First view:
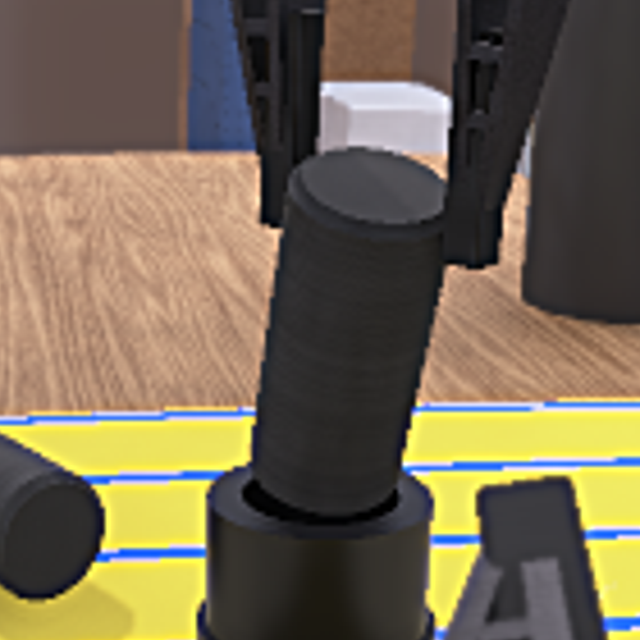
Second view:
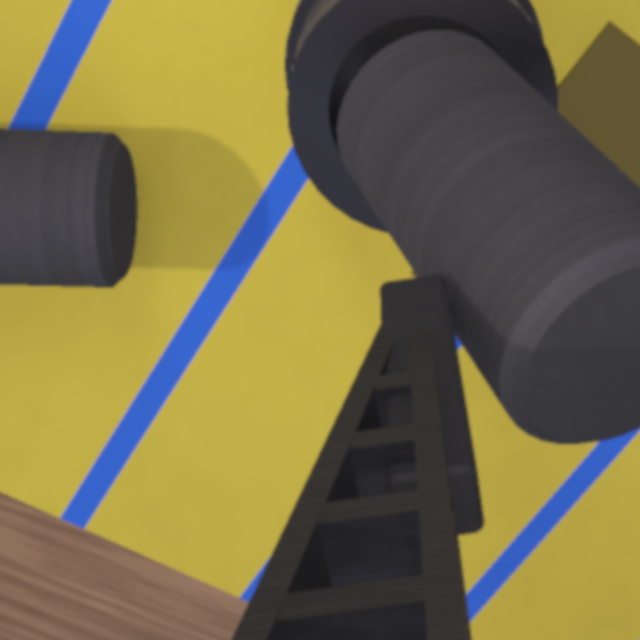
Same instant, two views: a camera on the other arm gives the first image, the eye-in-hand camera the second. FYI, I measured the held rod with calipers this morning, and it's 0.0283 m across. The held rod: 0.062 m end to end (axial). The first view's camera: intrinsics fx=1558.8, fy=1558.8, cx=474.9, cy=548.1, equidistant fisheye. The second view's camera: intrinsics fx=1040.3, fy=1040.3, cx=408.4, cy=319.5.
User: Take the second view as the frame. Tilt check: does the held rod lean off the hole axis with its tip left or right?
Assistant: left

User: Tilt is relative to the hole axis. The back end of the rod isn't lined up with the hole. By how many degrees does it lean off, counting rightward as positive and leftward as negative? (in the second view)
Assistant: +16°

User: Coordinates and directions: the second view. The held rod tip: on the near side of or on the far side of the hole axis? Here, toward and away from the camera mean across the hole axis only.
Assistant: near side

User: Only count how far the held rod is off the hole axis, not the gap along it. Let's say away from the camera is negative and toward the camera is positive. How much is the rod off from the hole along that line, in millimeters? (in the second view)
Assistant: +0.9 mm

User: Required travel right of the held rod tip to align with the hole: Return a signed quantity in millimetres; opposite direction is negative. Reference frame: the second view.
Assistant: 0.3

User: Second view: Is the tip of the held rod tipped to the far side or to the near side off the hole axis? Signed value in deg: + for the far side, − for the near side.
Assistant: -13

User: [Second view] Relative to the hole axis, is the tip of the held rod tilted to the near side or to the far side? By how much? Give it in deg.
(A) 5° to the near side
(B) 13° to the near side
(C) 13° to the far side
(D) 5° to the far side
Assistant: B
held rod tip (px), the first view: (323, 471)
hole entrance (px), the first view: (320, 494)
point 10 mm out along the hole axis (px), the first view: (322, 444)
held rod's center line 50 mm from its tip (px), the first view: (364, 244)
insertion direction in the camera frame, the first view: [-0.07, 0.91, 0.40]
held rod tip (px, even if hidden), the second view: (421, 115)
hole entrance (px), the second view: (423, 112)
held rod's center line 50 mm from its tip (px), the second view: (574, 296)
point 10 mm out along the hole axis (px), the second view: (426, 132)
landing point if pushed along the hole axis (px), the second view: (420, 106)
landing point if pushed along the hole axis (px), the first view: (322, 492)

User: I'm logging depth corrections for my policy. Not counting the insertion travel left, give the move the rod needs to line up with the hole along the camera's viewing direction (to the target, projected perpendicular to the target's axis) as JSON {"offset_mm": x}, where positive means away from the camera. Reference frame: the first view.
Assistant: {"offset_mm": -0.9}
